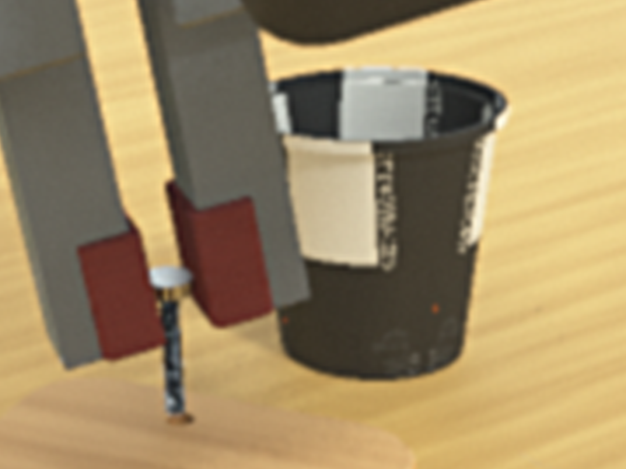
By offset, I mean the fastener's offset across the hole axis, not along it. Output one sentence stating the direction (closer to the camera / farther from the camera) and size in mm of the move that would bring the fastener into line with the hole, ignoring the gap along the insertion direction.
Move it 2.2 mm closer to the camera.

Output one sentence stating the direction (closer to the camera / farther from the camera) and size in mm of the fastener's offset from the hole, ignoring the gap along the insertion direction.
The fastener is 2.2 mm farther from the camera.
